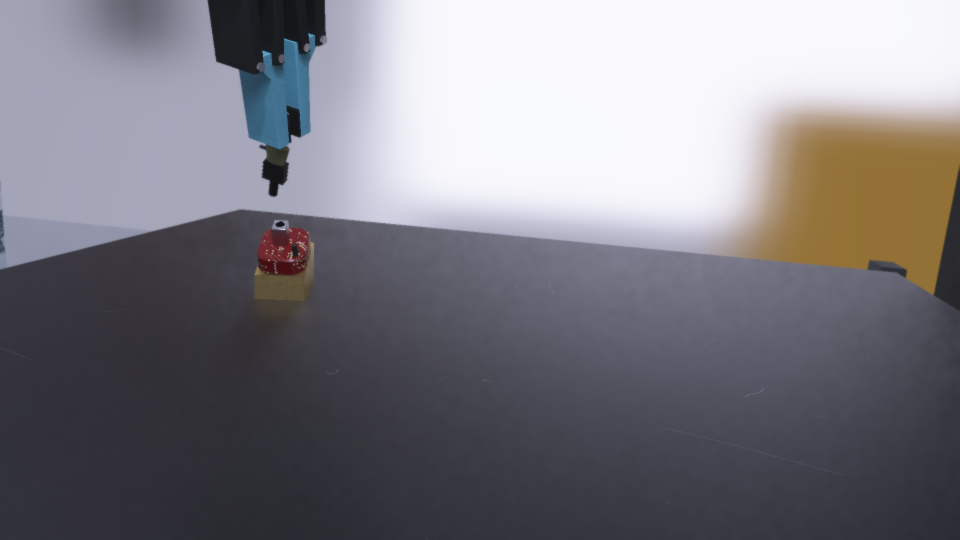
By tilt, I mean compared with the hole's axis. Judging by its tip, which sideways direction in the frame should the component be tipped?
Right

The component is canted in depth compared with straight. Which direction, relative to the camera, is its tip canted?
Away from the camera

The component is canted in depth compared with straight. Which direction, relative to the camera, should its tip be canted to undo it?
Toward the camera

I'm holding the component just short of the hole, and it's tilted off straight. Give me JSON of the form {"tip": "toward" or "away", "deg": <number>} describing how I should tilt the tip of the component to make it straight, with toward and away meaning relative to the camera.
{"tip": "toward", "deg": 7.6}

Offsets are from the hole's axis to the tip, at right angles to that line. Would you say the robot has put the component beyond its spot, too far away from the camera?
No

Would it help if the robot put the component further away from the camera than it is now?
Yes

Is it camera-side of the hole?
Yes.

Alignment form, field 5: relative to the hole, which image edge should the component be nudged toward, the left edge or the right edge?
Right edge
